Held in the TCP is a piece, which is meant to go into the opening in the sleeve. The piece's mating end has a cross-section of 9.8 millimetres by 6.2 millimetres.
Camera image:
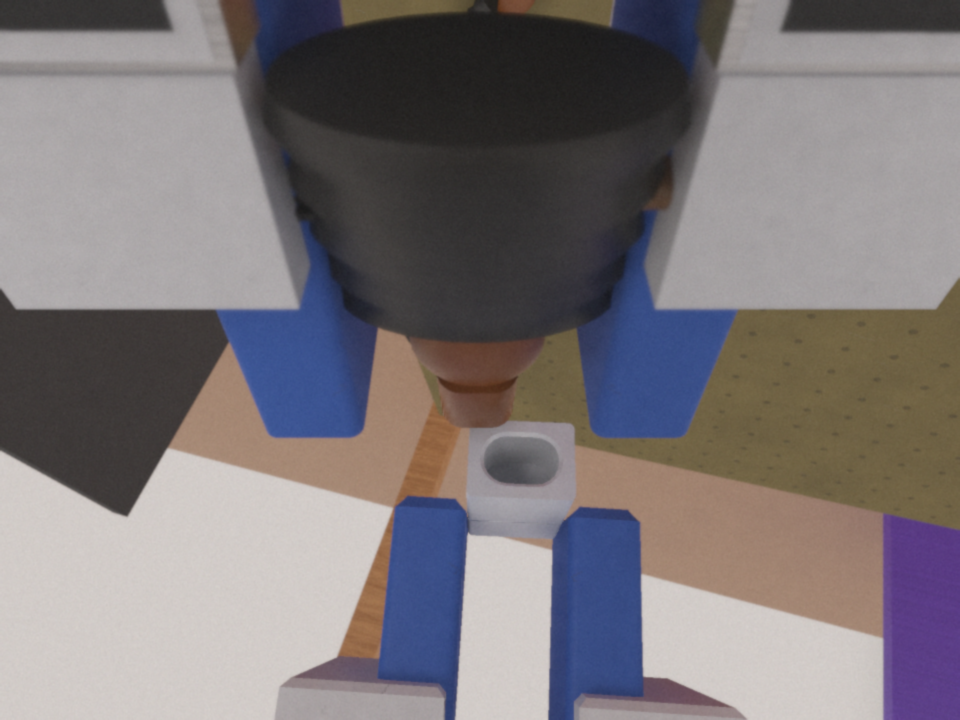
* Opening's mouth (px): [521, 458]
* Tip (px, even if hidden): [477, 407]
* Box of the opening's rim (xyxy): [484, 434, 559, 483]
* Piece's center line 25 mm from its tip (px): [477, 332]
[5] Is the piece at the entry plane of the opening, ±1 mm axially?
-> Yes
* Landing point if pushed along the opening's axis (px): [477, 408]
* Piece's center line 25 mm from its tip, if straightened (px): [478, 313]
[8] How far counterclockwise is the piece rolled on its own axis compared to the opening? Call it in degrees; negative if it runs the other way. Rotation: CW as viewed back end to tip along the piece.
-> 2
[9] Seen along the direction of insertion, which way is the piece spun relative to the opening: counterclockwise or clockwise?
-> It's spun counterclockwise.
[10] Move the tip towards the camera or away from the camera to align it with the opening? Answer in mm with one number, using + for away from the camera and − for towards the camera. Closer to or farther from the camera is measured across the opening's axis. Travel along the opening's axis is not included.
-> -6.6
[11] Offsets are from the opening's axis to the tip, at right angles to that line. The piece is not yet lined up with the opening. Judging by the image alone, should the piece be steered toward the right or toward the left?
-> Toward the right
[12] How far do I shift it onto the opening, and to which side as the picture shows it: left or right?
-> 6.7 mm to the right
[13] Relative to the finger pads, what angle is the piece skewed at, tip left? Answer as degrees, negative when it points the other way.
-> 0
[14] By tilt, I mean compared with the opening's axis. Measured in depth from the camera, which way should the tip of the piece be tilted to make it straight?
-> Toward the camera
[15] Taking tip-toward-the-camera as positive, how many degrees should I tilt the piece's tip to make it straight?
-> 5 degrees
